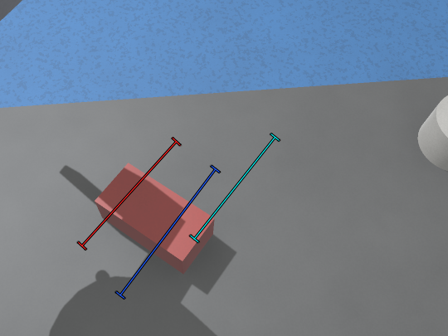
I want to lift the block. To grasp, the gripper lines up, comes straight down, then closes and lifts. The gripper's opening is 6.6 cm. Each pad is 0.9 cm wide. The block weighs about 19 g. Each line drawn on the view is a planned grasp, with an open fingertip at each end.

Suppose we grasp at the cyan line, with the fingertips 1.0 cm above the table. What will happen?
A finger hits the block on the way in.
